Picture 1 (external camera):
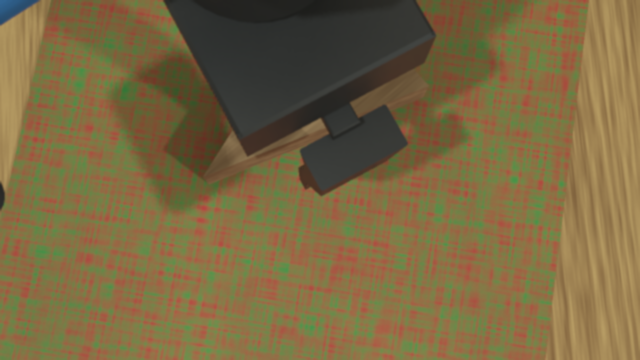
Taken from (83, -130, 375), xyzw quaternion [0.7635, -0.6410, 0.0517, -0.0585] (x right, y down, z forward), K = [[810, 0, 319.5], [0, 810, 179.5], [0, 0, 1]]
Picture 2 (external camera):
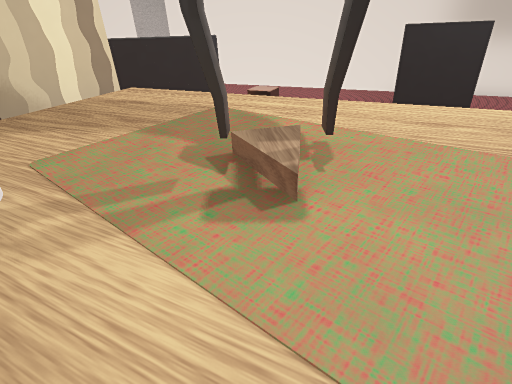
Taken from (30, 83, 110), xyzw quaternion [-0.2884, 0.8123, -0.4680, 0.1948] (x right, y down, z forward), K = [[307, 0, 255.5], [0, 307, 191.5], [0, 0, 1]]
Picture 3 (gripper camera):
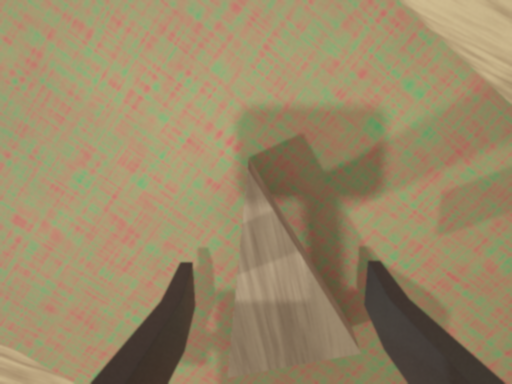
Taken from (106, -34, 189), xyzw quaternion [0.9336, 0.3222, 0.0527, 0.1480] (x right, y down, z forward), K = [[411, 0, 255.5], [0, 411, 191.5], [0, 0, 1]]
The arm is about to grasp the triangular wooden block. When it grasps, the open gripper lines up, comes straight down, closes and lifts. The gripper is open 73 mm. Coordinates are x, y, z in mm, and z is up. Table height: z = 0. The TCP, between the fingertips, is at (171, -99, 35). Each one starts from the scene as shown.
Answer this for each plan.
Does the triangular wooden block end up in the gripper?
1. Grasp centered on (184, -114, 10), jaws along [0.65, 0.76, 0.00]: Yes.
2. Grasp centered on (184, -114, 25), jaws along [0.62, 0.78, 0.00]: No.
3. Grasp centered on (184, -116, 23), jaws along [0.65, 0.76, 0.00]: No.
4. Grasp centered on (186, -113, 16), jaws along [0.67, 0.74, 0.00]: Yes.
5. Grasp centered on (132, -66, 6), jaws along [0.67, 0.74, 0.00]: Yes.
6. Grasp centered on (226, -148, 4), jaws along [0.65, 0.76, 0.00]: No.
